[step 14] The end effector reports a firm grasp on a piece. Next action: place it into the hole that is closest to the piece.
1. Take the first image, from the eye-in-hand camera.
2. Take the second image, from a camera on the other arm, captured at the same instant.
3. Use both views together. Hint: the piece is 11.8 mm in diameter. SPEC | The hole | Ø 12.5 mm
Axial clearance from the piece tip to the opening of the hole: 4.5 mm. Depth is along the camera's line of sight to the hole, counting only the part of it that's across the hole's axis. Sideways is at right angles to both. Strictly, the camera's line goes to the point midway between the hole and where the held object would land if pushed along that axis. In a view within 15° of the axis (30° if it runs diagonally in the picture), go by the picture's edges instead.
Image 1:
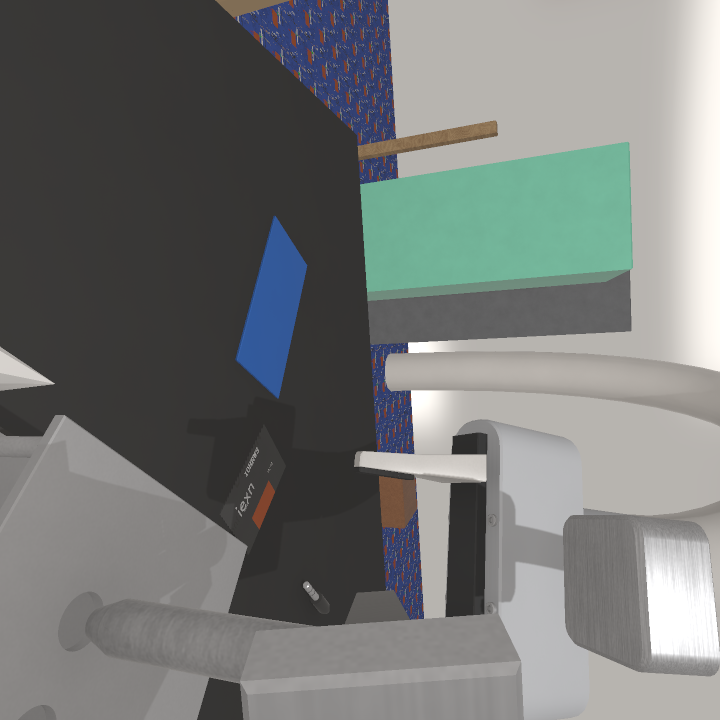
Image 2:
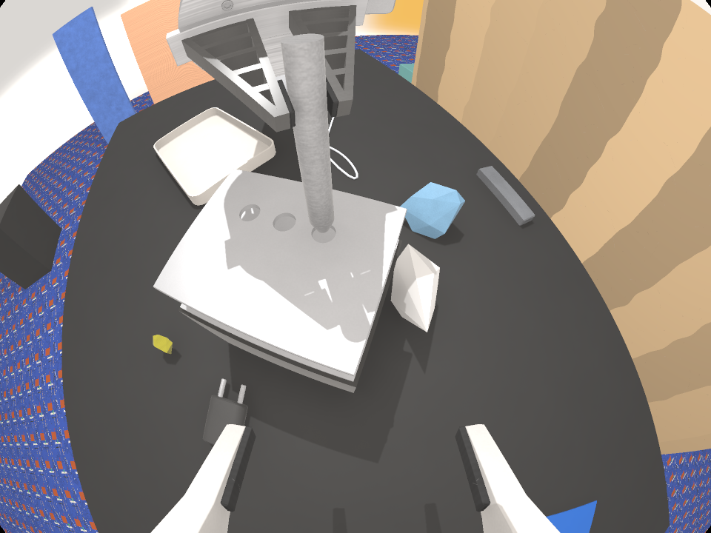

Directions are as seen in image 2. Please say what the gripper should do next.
It's lined up and straight, so push it straight in.
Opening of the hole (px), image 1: [81, 621]
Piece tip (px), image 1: [97, 623]
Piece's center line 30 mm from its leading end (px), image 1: [208, 642]
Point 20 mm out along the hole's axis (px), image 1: [152, 632]
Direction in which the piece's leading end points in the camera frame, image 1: [-0.94, 0.03, 0.33]
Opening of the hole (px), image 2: [323, 232]
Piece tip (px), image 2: [322, 227]
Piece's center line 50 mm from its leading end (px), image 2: [312, 144]
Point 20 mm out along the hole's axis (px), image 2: [320, 206]
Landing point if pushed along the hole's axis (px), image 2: [323, 232]
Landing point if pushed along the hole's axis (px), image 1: [82, 620]
